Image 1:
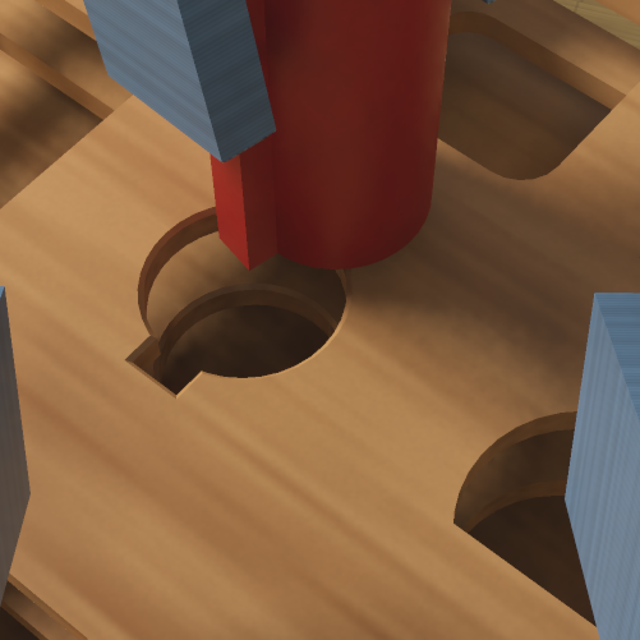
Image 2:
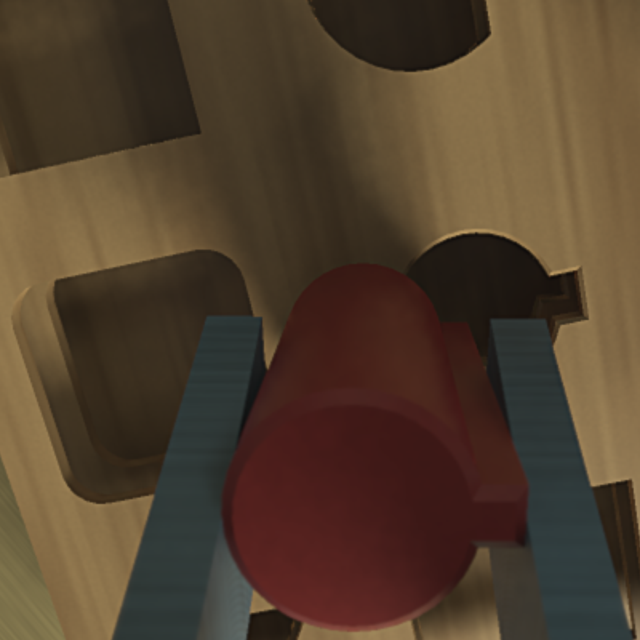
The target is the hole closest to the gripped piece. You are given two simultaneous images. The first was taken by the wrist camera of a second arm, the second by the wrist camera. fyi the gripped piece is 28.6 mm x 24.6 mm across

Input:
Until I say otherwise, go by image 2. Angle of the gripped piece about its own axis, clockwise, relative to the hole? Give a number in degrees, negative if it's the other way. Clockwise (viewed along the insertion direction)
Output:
12
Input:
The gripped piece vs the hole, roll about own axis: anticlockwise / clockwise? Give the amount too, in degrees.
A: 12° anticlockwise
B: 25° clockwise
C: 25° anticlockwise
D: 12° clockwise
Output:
D
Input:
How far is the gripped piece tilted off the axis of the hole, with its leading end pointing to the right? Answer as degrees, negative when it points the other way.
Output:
0
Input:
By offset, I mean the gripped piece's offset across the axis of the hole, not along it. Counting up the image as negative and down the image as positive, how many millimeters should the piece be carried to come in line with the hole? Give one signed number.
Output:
-3.9 mm
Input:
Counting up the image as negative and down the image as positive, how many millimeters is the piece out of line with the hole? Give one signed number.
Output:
+3.9 mm
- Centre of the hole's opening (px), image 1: (244,288)
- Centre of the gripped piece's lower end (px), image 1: (336,196)
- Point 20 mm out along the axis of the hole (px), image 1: (235,184)
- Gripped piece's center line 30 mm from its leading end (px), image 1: (337,24)
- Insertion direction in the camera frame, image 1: [0.01, 0.45, 0.89]
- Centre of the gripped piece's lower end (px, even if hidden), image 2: (363,339)
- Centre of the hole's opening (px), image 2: (476,315)
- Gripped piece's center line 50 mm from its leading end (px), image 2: (357,439)
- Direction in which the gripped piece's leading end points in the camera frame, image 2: [0.00, -0.34, 0.94]
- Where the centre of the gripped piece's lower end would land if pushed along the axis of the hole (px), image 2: (363,339)
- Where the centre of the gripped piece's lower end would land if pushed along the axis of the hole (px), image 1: (336,197)
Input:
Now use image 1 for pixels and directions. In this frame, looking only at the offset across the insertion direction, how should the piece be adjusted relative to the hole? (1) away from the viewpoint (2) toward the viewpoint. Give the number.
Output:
2
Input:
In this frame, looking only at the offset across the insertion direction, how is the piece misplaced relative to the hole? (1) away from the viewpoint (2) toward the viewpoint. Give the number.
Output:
1
